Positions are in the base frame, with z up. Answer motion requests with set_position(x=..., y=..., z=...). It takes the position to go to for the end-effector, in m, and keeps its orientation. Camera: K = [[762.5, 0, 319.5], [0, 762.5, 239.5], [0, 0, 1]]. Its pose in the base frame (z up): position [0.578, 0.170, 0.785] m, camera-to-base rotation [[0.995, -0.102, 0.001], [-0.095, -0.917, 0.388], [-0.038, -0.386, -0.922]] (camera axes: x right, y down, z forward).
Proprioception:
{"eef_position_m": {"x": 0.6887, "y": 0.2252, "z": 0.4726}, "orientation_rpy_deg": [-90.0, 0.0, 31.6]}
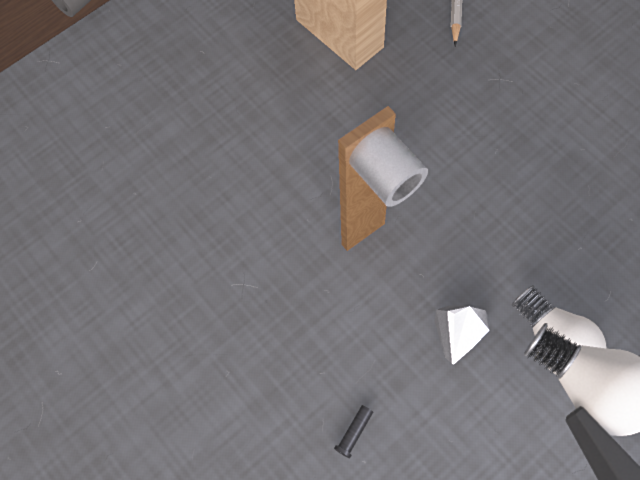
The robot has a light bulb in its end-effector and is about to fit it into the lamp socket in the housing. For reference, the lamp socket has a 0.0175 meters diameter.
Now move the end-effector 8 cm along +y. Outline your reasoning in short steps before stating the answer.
Now at {"x": 0.6887, "y": 0.2252, "z": 0.4726}
Move by {"x": 0.0000, "y": 0.0800, "z": 0.0000}
x: 0.6887 + 0.0000 = 0.6887
y: 0.2252 + 0.0800 = 0.3052
z: 0.4726 + 0.0000 = 0.4726
Final answer: set_position(x=0.6887, y=0.3052, z=0.4726)
